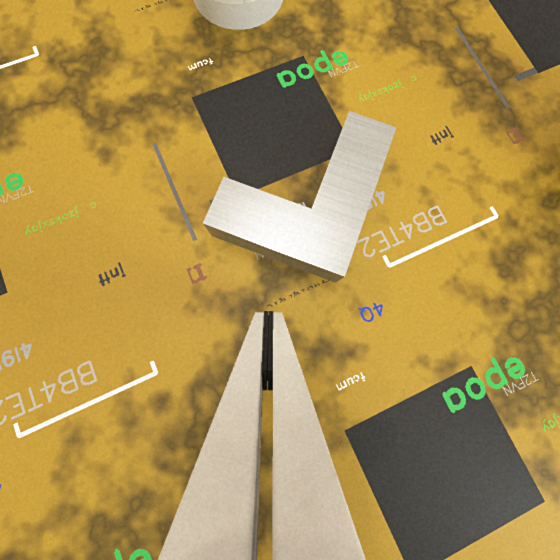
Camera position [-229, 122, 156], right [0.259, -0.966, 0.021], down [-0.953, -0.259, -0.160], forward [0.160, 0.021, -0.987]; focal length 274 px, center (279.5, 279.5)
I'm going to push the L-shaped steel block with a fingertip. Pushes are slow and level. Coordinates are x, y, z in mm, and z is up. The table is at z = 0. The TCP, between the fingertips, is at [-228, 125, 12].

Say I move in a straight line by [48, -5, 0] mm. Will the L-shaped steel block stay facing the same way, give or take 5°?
Yes.

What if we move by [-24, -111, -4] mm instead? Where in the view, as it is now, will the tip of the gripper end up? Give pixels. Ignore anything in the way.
[465, 424]

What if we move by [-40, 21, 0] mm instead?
[206, 388]

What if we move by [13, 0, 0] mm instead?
[275, 298]
